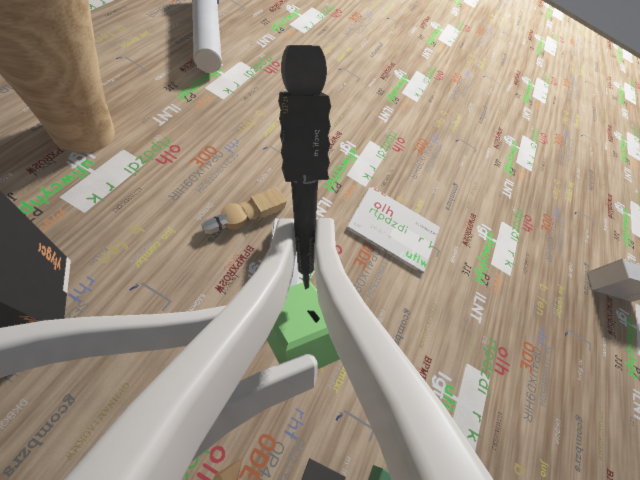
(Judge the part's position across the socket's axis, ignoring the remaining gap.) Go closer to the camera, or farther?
Closer.

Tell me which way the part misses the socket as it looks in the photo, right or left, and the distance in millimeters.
Left, 2 millimeters

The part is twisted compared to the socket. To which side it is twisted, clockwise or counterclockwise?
Clockwise

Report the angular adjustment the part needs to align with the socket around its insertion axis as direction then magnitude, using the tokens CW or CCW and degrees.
CCW 17
